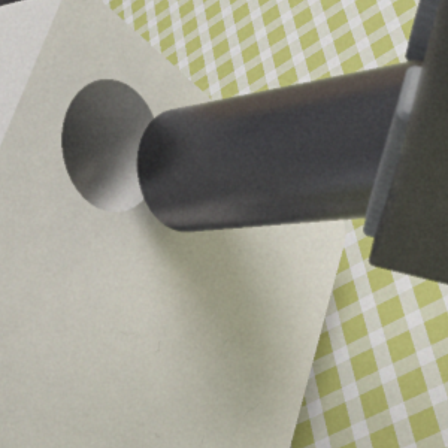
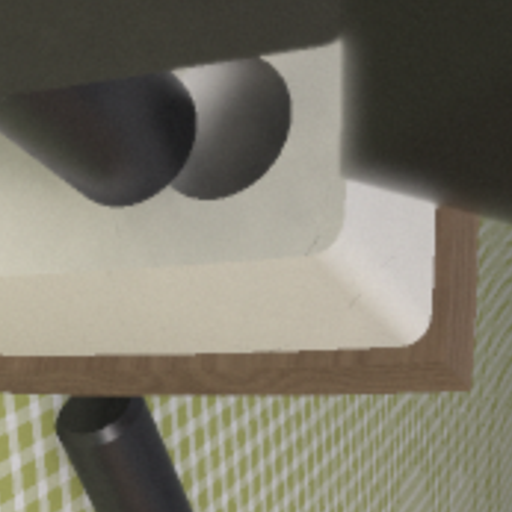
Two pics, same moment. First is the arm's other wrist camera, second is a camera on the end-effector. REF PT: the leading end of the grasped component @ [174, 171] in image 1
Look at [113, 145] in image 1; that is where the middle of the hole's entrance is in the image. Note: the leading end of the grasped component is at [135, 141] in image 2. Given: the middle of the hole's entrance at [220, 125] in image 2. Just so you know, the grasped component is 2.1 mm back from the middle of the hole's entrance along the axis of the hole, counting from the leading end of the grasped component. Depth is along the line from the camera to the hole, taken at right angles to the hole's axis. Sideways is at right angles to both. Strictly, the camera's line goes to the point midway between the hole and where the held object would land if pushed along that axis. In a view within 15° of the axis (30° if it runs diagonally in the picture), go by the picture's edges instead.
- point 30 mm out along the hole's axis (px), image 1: [272, 129]
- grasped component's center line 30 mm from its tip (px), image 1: [327, 150]
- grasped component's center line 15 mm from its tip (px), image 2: [81, 94]
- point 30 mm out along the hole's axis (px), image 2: [102, 13]
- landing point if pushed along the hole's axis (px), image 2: [143, 148]
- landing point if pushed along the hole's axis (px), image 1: [164, 172]
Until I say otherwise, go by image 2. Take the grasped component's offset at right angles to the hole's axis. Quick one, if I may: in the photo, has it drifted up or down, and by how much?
Down, 8.8 mm
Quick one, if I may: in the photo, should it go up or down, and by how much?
Up, 8.8 mm
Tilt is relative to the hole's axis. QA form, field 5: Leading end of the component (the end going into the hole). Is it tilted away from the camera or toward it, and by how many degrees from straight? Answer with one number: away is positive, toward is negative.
3°
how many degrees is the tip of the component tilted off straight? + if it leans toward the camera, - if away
-3°
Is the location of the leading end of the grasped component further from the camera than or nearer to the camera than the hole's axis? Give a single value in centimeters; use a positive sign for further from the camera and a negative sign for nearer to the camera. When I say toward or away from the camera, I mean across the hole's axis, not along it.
0.72
